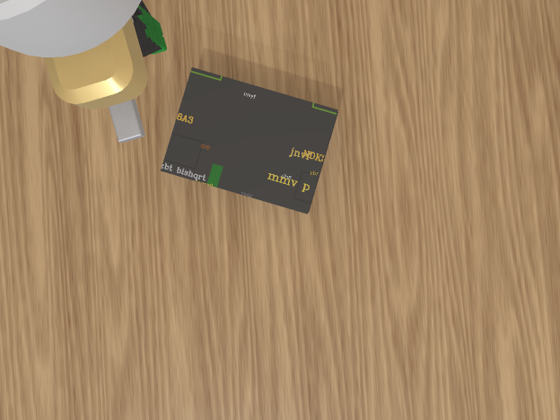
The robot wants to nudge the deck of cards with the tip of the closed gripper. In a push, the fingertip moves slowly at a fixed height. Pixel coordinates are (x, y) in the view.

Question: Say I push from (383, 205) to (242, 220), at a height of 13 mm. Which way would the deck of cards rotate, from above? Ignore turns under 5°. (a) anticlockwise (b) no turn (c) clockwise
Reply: c
